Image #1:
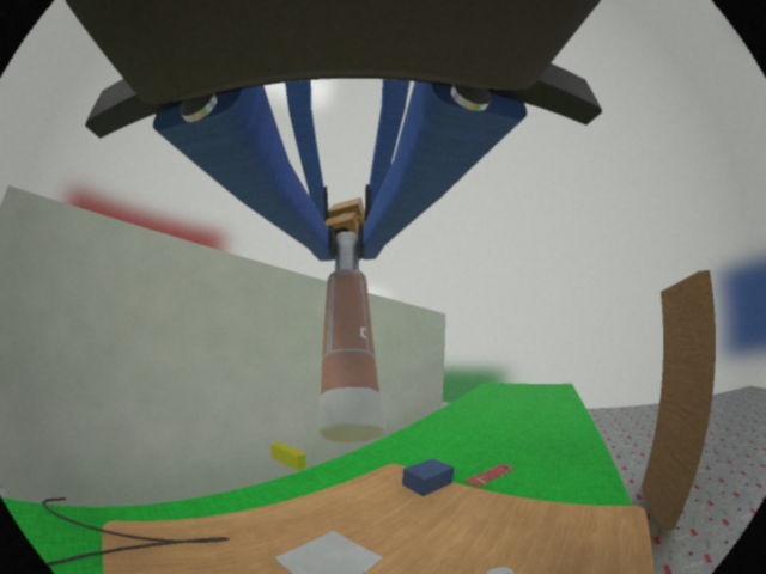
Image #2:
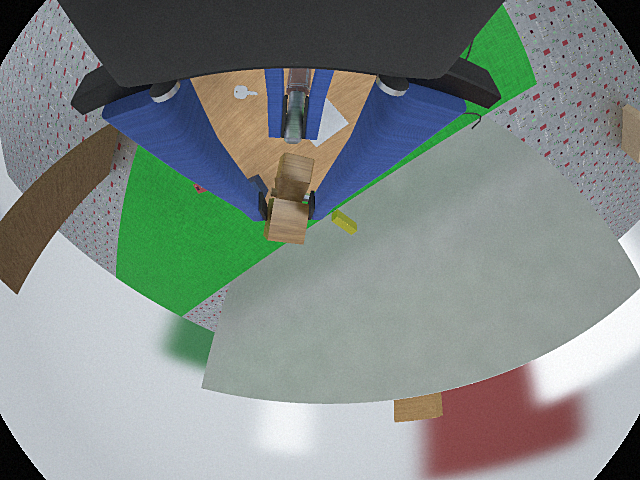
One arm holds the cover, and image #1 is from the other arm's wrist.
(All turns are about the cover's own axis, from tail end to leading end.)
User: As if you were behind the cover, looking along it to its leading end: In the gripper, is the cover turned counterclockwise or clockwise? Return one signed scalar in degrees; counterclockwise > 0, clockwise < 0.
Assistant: -14
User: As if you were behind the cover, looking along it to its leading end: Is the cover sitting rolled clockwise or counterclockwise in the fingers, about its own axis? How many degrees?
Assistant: clockwise, 14°
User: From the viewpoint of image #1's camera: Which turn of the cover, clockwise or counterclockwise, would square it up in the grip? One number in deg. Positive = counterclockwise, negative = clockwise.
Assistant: -14
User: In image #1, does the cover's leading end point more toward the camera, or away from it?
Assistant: toward
